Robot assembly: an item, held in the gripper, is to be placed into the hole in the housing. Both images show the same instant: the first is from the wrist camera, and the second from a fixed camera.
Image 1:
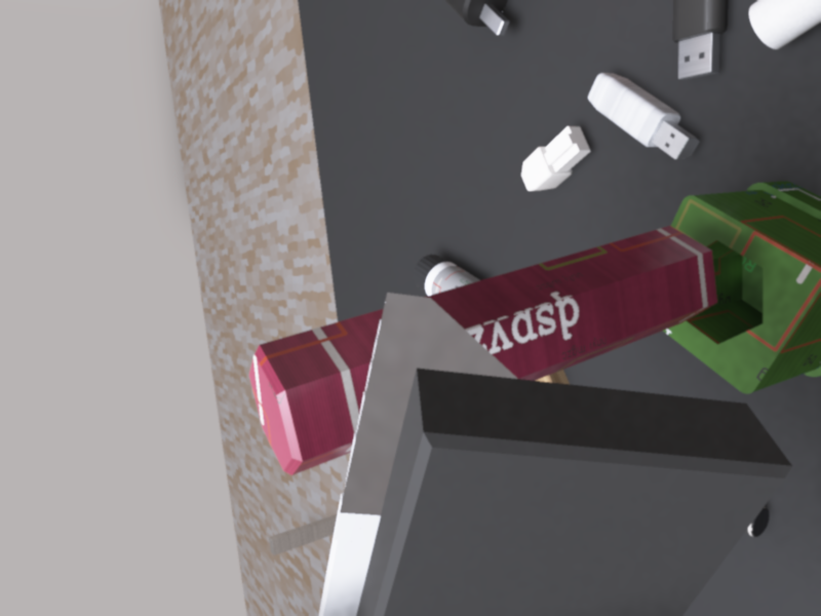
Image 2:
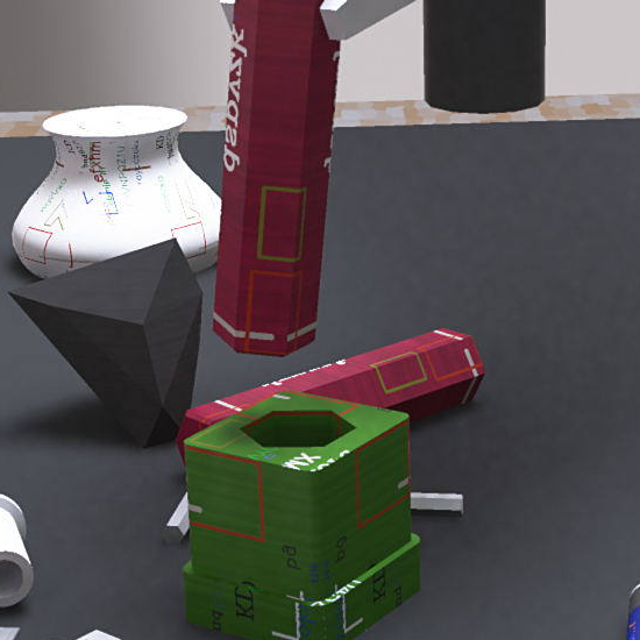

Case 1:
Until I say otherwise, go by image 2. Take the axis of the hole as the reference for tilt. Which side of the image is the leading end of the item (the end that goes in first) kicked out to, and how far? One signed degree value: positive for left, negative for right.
7°
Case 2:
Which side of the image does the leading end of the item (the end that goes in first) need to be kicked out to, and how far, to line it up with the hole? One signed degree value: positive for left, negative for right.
-7°
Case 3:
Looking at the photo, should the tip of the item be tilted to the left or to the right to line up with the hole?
To the right.
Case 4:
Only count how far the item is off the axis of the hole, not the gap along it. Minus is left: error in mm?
-7.2 mm
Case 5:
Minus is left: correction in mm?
7.2 mm
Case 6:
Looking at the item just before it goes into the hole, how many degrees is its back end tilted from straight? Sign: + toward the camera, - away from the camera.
+4°
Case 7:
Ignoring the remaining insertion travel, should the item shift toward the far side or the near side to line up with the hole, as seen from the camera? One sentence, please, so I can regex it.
It should shift toward the near side.
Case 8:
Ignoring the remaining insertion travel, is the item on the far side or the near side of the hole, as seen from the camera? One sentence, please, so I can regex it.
It is on the far side.
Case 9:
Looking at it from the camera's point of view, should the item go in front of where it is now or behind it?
front
